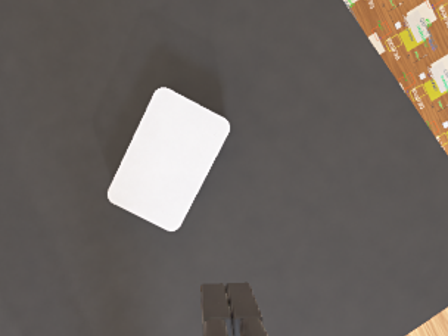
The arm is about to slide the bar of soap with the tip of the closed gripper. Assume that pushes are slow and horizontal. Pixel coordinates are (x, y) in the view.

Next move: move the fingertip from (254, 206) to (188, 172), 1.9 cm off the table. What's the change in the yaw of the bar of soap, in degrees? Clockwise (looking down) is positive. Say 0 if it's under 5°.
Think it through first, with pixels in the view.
In the view, it goes mostly left.
The center of mass is at (168, 160).
The push's line passes through the center of mass.
Pushing left, through the center of mass, slides it with almost no turn.
Answer: 0
